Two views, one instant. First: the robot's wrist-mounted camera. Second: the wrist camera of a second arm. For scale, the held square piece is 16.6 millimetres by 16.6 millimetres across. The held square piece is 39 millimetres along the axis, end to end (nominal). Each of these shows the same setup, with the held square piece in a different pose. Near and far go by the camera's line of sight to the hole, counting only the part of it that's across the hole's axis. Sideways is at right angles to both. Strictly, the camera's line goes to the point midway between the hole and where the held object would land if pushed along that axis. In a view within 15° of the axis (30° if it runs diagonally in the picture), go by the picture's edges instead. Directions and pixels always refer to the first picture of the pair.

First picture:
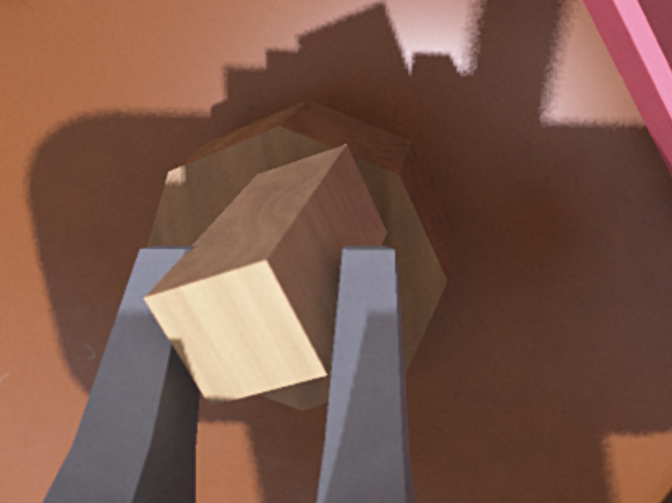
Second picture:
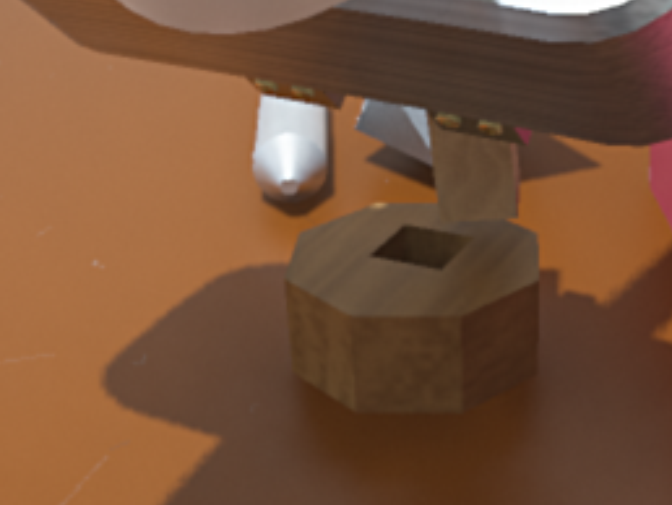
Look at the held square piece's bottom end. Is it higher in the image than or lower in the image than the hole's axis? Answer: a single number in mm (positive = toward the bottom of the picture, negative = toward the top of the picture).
-12.5
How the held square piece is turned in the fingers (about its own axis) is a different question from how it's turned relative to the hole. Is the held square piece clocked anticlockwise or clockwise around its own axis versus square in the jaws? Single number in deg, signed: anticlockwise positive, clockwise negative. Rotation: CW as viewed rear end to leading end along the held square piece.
21
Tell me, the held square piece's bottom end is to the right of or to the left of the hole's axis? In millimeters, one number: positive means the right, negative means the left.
8.4
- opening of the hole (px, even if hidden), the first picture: (288, 256)

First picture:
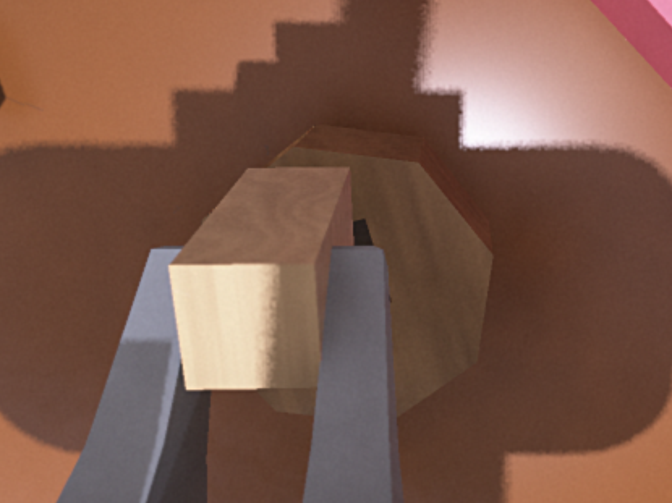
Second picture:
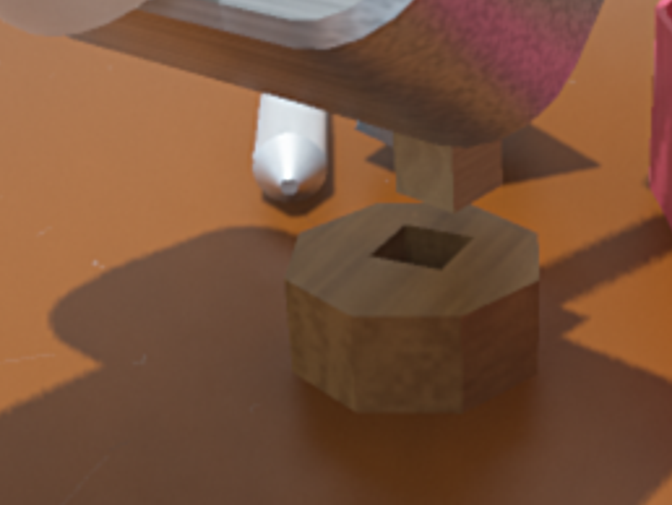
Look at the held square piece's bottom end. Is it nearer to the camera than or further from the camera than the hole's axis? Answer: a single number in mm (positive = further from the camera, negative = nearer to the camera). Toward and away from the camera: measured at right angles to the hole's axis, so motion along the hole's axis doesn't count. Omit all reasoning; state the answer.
-10.1
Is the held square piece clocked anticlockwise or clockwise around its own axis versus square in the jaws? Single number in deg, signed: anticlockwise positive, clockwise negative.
0
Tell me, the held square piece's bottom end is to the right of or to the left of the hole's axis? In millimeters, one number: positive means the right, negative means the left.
-9.5
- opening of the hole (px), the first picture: (334, 272)

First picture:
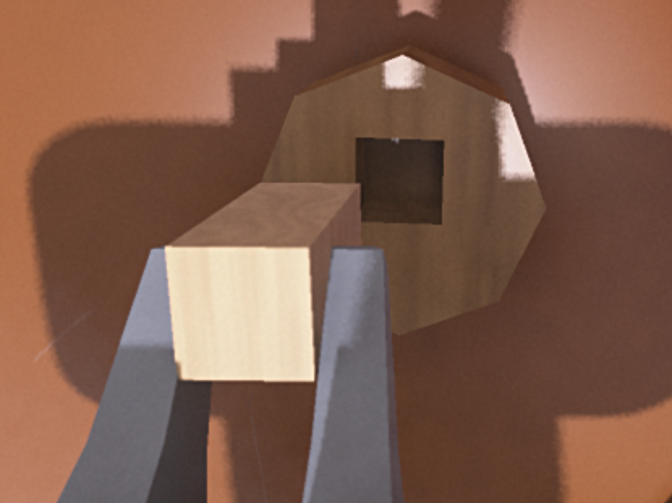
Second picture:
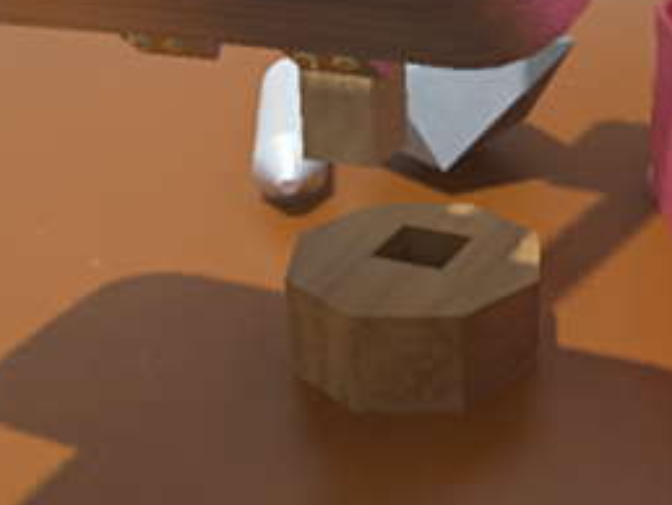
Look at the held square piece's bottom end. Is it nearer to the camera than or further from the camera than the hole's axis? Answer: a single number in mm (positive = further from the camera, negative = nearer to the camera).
8.2
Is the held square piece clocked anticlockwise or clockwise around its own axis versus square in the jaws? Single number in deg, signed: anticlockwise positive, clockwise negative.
0
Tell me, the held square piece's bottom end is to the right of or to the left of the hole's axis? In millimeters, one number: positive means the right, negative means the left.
-10.7
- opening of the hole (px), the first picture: (399, 181)
